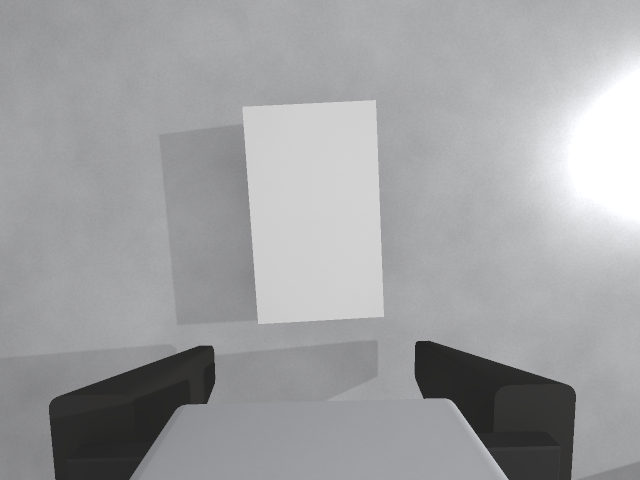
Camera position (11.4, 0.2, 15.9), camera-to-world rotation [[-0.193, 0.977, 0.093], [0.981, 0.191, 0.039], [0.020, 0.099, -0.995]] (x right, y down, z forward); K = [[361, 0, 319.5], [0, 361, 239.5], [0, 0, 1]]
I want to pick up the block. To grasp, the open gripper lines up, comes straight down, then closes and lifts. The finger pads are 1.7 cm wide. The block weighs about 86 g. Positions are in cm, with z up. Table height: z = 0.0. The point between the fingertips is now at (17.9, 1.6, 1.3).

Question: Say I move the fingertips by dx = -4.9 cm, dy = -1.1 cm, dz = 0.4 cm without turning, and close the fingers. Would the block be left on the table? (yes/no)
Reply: no
